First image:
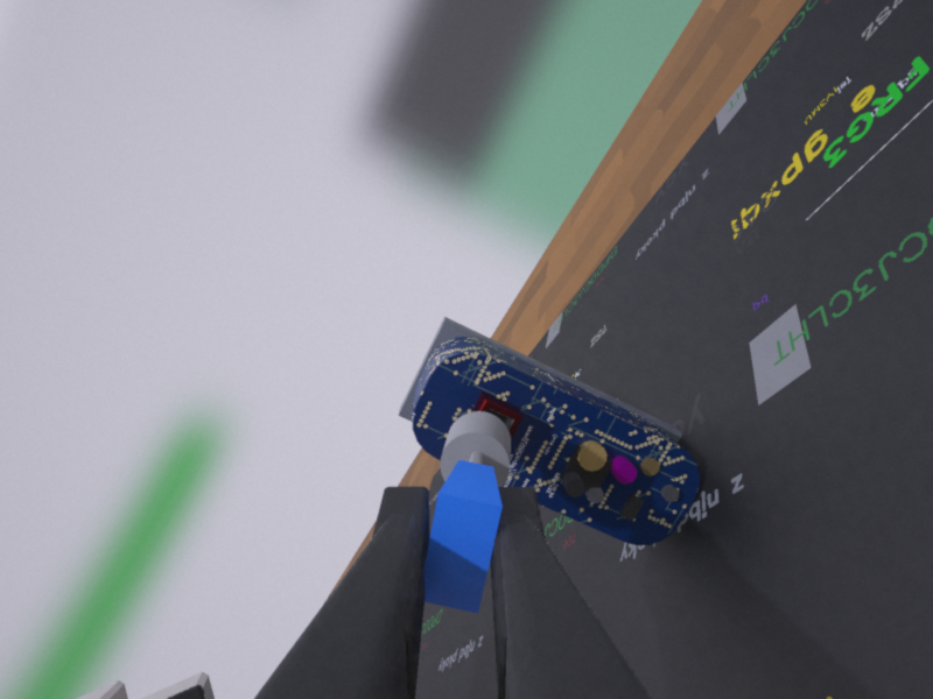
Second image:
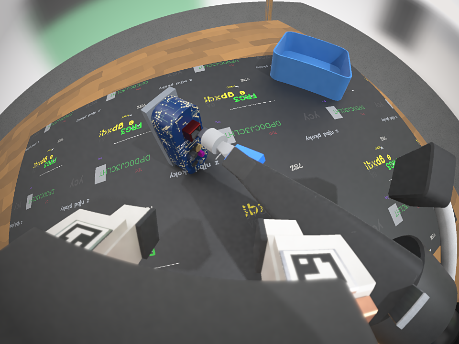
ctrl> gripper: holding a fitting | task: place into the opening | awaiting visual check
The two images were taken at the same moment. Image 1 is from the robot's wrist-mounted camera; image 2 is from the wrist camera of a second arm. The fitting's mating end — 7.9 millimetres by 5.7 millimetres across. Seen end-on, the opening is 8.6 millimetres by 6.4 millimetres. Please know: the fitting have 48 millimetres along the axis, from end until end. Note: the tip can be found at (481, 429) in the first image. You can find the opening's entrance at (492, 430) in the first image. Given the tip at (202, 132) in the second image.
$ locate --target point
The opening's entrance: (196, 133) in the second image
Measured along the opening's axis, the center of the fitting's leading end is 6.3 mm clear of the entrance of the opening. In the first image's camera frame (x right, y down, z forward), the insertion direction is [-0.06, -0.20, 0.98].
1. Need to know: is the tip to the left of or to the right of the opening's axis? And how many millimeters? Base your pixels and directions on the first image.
Left, 2.6 mm
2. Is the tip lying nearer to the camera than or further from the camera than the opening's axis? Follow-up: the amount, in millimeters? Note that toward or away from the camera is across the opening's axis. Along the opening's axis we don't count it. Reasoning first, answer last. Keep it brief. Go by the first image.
The first image: tip at (481, 429), opening at (492, 430)
The second image: tip at (202, 132), opening at (196, 133)
Let g be the gap along the axis, d the offset away from the first image's camera, and s the offset to the right in the first image
s ≈ -2.6 mm
In the first image it looks -0.9 mm out along the axis: 0.33 g + 0.94 d + 0.03 s = -0.9
In the second image it looks 3.7 mm out along the axis: 0.85 g + 0.12 d + 0.5 s = 3.7
Solving: g = 6.3 mm, d = -3.1 mm
So: Nearer, 3.1 mm
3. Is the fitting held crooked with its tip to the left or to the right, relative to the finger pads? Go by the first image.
Right
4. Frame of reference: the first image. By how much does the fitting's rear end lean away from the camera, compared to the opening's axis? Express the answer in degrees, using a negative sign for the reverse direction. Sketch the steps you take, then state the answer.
Tip at (481, 429)
30 mm back along its center line: (469, 495)
If it were straight, that would be at (494, 482)
The difference has a component of 6.5 px further from the camera
At about 5.16 px/mm, that's 6.5 / 5.16 = 1.3 mm
Its rear end leans asin(1.3 / 30) = 2° that way, so its tip points nearer to the camera
So: 2
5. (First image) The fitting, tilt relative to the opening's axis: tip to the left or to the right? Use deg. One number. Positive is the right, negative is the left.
10
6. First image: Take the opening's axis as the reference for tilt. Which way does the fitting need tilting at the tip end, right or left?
Left
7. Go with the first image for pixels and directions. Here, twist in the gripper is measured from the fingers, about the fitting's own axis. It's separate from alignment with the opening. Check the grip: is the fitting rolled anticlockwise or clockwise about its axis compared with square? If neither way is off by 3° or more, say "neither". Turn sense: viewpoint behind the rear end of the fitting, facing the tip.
Clockwise
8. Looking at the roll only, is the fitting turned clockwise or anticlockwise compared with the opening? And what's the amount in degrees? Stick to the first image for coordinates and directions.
Anticlockwise, 16°
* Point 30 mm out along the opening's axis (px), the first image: (508, 480)
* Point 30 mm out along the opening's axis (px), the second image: (228, 151)
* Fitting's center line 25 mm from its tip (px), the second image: (227, 150)
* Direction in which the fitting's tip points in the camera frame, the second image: [-0.72, -0.55, 0.43]
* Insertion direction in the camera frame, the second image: [-0.81, -0.50, 0.29]
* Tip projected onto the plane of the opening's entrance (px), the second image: (195, 129)
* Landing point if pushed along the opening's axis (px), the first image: (479, 421)
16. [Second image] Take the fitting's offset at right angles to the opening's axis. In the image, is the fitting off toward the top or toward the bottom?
Top
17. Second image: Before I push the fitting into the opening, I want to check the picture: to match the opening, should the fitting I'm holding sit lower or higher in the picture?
lower
